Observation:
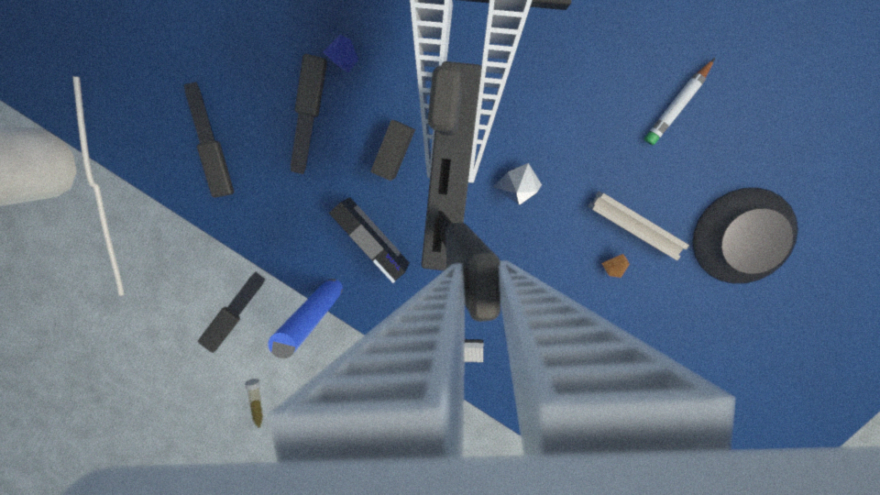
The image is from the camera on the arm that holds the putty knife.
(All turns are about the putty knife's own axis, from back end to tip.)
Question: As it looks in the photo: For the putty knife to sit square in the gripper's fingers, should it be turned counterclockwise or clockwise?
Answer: Counterclockwise
